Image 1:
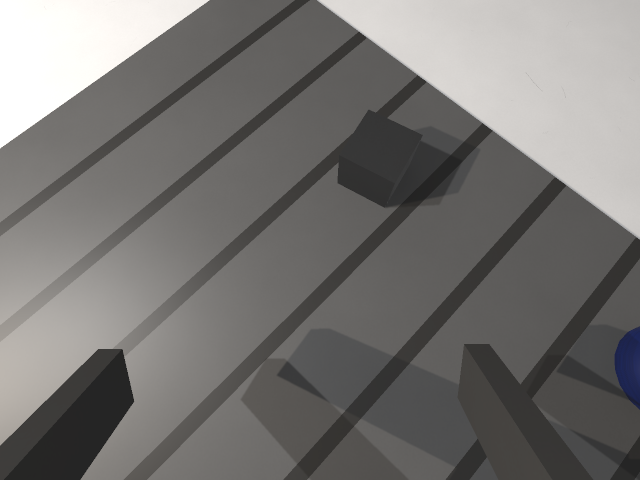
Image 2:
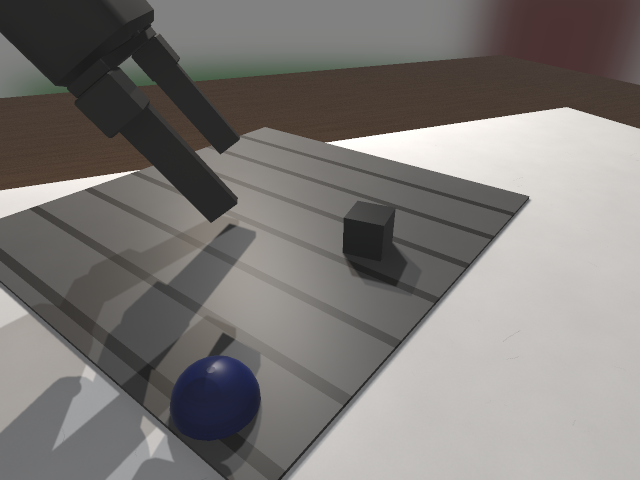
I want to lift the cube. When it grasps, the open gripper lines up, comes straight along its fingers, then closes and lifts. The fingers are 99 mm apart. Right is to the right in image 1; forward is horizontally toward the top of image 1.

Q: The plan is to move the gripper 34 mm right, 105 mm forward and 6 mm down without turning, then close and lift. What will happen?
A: The fingers miss it, and close on air.

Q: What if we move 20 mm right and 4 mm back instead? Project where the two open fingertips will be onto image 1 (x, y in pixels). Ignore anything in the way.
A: (194, 389) and (531, 385)

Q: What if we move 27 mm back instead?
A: (113, 477) and (471, 474)

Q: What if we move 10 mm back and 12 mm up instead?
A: (97, 419) and (482, 415)
